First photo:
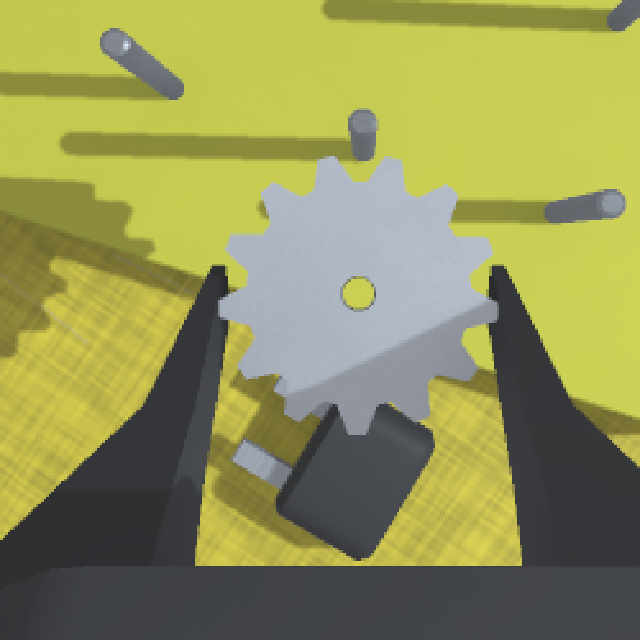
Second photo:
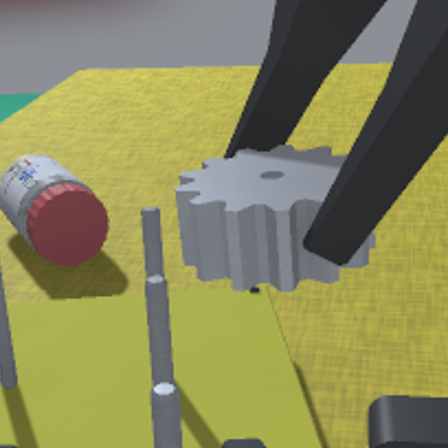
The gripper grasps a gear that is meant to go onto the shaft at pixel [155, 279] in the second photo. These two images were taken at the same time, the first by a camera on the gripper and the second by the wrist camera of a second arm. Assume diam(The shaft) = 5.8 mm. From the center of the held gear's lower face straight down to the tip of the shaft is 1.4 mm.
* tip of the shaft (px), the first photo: (362, 122)
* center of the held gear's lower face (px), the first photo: (358, 293)
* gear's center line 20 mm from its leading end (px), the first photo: (358, 293)
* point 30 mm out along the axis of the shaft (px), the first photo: (361, 100)
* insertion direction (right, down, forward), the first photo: [0.01, -0.01, 1.00]
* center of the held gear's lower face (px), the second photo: (276, 249)
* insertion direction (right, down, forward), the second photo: [0.08, 0.91, 0.40]
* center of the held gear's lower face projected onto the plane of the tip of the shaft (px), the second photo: (276, 254)
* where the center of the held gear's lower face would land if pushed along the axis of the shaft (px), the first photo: (358, 292)
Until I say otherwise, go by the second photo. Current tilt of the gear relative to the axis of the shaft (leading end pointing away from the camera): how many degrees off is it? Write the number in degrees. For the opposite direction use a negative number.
+0.5
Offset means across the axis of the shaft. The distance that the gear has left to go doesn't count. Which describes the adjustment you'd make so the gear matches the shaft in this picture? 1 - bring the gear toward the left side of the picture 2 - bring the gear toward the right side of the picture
1
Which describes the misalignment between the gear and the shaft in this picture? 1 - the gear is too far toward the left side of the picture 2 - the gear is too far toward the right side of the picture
2
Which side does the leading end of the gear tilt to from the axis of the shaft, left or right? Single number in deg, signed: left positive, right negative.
-2.9
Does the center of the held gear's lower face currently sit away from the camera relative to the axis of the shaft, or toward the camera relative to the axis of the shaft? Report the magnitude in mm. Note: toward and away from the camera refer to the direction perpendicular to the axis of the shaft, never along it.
away, 12.0 mm
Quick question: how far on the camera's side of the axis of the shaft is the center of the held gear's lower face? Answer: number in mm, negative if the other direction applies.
-12.0
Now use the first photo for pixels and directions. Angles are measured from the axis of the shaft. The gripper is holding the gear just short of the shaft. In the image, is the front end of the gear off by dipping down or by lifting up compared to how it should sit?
down
